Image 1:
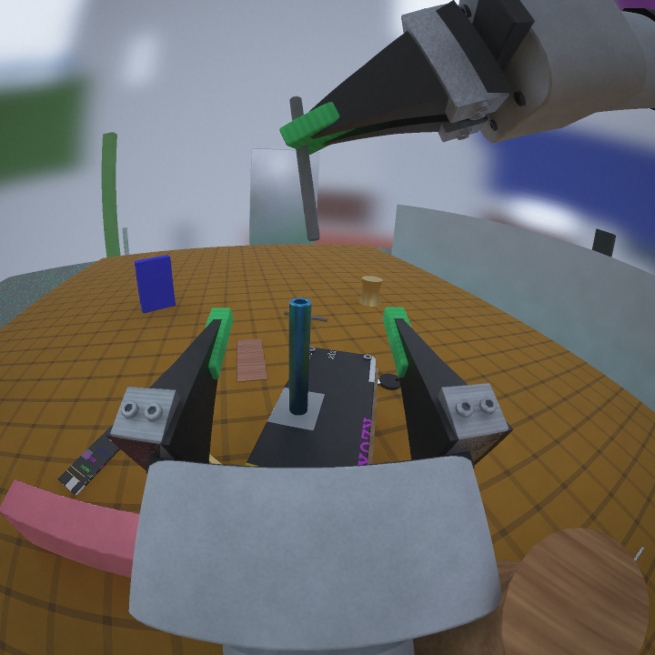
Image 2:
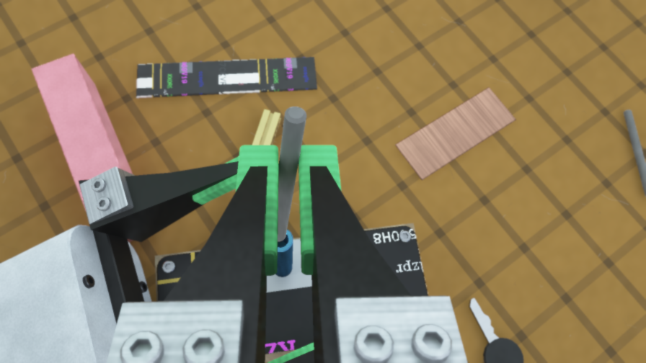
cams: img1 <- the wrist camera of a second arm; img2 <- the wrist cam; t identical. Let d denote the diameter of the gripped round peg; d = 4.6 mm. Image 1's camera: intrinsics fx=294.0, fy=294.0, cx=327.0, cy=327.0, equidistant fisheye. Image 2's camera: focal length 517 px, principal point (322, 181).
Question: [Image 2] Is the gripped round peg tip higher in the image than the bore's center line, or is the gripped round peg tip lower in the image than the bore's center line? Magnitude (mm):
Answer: Lower, 5 mm

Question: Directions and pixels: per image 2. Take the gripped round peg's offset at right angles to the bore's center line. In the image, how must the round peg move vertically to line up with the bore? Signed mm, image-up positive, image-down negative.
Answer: +5 mm

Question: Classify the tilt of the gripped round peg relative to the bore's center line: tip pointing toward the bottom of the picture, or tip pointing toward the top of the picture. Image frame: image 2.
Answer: Down

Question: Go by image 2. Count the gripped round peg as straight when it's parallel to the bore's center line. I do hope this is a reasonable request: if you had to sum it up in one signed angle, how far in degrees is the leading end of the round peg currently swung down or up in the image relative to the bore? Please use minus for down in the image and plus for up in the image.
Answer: -13°

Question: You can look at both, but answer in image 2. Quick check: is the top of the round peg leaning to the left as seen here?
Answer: No.
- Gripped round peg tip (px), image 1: (314, 240)
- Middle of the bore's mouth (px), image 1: (300, 301)
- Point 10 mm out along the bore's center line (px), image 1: (301, 277)
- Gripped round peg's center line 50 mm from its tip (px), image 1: (297, 115)
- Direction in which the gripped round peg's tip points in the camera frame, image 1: [0.13, 0.95, 0.29]
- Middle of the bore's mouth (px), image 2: (280, 239)
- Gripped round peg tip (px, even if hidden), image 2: (278, 235)
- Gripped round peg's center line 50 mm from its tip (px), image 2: (292, 136)
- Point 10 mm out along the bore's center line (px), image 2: (279, 232)
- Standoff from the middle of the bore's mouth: 25 mm
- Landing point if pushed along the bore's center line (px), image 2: (279, 252)
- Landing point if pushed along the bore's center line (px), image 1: (311, 303)

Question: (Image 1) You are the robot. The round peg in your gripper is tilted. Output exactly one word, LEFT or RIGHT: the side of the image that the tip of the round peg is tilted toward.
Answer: RIGHT

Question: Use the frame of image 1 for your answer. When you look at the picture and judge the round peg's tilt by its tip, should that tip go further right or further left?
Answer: The tip should go further left.

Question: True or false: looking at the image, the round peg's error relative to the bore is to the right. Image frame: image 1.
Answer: True
